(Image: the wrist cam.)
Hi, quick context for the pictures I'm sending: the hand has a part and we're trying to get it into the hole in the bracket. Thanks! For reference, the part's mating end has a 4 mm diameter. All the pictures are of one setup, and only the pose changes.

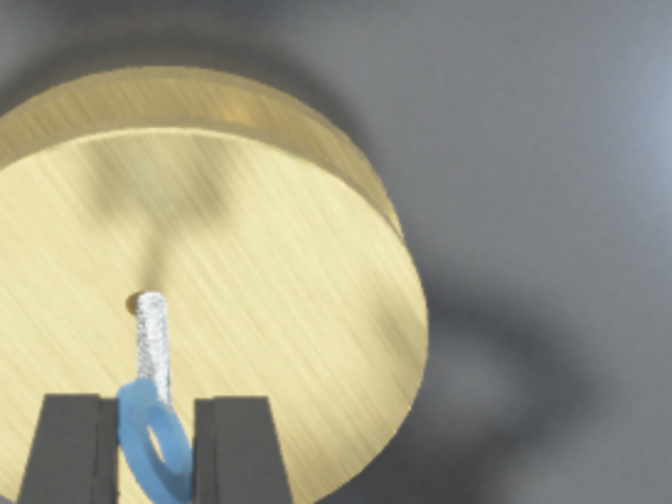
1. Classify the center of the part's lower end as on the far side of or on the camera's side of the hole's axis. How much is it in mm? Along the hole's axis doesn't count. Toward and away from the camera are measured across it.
camera's side, 0.4 mm
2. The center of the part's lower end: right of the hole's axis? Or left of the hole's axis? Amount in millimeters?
right, 1.2 mm
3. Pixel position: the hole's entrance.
(141, 304)

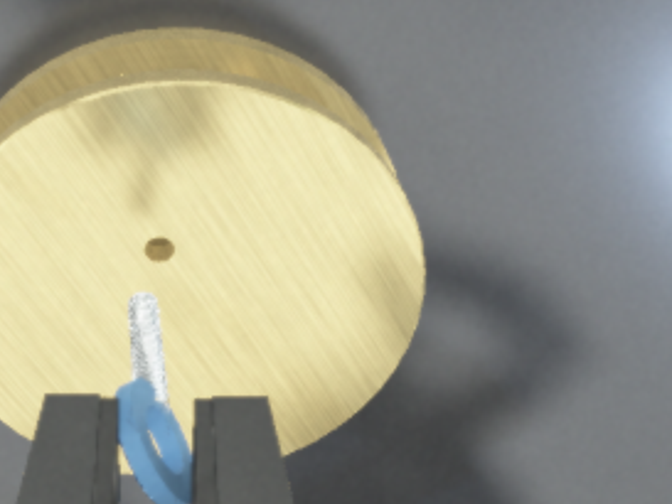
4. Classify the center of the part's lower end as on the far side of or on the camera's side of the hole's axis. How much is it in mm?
far side, 0.2 mm
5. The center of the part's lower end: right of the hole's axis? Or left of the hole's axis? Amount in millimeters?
left, 2.4 mm
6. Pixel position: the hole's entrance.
(159, 249)

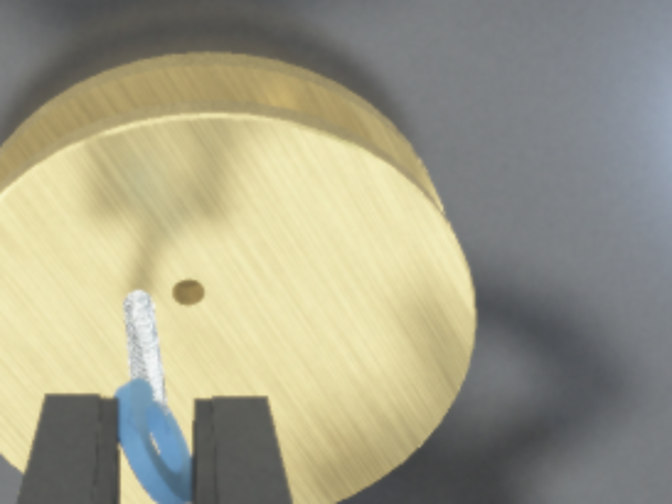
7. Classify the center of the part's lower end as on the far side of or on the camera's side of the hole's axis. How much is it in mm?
far side, 1.3 mm
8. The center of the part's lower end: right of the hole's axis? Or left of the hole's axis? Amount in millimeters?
left, 6.4 mm
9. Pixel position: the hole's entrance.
(188, 292)

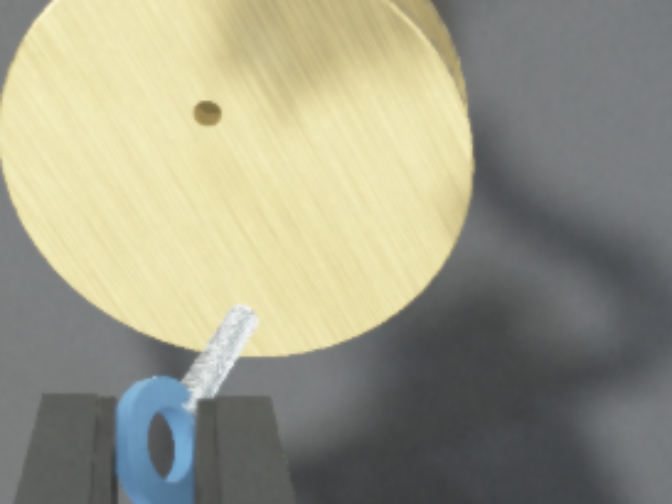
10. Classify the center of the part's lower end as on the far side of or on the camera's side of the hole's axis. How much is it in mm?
far side, 12.5 mm
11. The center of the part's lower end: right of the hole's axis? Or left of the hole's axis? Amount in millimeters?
right, 12.1 mm
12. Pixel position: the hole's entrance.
(207, 113)

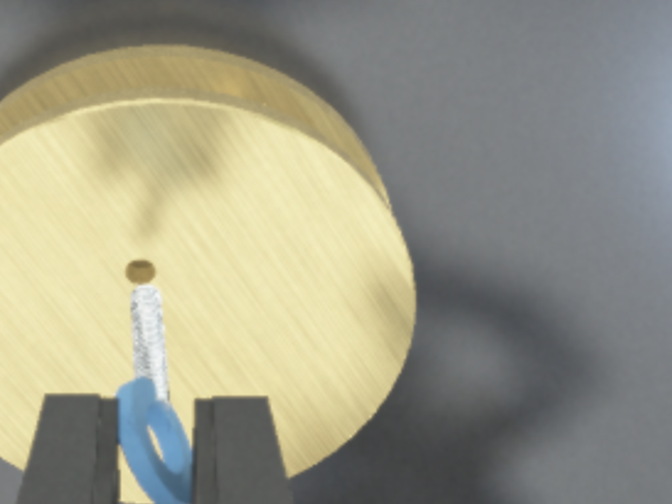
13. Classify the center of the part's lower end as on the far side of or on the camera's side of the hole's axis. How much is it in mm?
camera's side, 1.7 mm
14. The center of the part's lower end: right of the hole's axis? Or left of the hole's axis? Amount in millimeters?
right, 0.7 mm
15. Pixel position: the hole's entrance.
(140, 272)

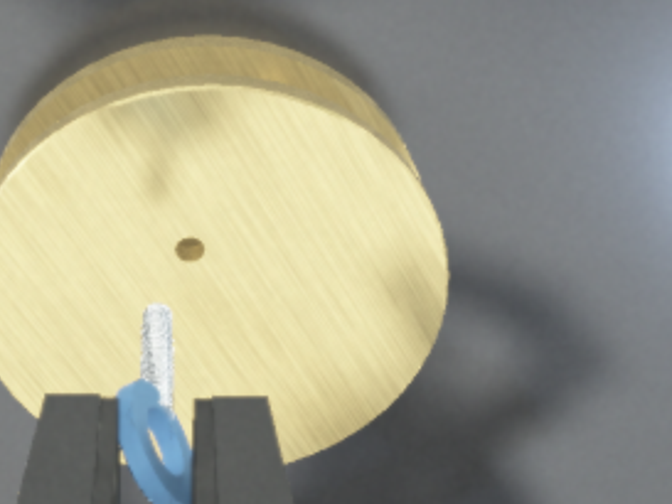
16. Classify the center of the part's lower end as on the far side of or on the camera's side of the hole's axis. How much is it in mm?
camera's side, 0.4 mm
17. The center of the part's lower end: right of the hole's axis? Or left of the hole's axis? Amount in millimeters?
left, 4.5 mm
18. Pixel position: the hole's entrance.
(190, 249)

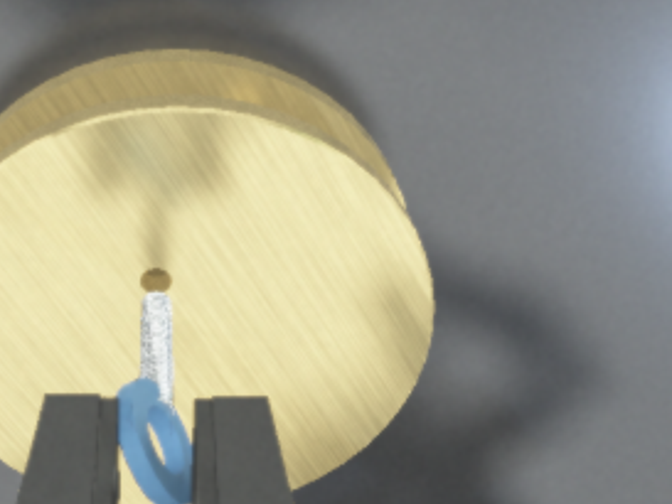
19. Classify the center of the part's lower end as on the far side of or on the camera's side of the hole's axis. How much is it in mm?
0.0 mm
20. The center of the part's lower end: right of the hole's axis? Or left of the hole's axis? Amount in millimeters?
right, 0.1 mm
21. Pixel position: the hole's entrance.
(155, 281)

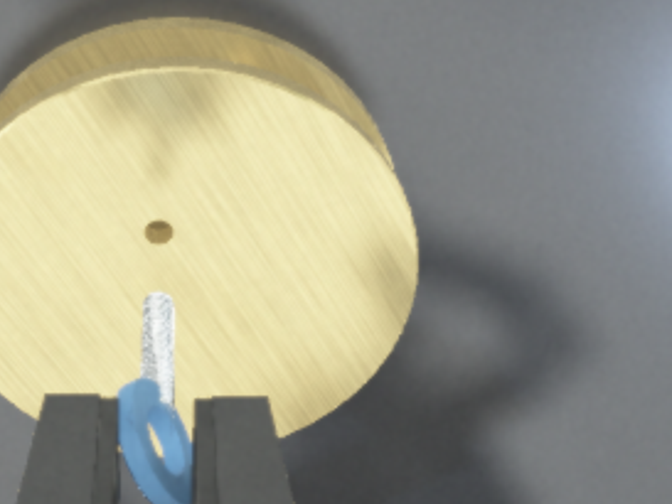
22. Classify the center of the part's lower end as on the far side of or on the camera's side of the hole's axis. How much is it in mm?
0.0 mm
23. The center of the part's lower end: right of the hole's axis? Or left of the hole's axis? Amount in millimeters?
0.0 mm
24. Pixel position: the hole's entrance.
(158, 232)
